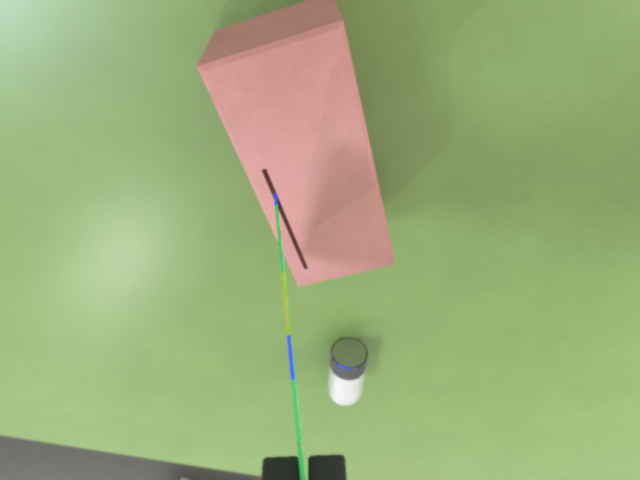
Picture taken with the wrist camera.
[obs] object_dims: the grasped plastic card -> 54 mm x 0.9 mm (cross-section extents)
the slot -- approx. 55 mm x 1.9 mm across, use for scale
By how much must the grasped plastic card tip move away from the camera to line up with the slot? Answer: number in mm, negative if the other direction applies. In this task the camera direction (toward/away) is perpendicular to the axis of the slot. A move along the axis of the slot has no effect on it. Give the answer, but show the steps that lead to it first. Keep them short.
Tip at (280, 238), slot at (287, 224)
Gap along the axis ≈ 17.9 mm
Pushed straight in, it lands at (280, 208)
Its miss has a component of 15.4 px nearer to the camera
Scale that way ≈ 1.95 px/mm
Offset = 15.4 / 1.95 = 7.9 mm
=> 7.9

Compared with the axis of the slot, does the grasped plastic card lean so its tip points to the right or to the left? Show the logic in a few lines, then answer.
Tip at (280, 238)
50 mm back along its center line: (293, 376)
If it were straight, that would be at (277, 356)
The difference has a component of 16.6 px to the right
At about 3.46 px/mm, that's 16.6 / 3.46 = 4.8 mm
Its tail end leans asin(4.8 / 50) = 6° that way, so its tip points to the left
=> left

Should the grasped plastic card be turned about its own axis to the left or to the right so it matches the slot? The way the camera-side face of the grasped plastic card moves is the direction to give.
left

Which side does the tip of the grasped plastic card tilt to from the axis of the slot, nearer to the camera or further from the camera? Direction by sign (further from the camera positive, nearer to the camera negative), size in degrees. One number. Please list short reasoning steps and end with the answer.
If it were straight, the grasped plastic card would be seen about 41° from end-on
It's seen about 58° from end-on
Its tail end leans 58 - 41 = 17° further from the camera, so its tip points nearer to the camera
=> -17
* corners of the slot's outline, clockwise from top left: (261, 170), (266, 169), (307, 267), (304, 268)
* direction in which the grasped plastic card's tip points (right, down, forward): [-0.13, -0.85, 0.51]
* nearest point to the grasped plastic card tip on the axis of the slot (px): (287, 253)
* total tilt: 18°
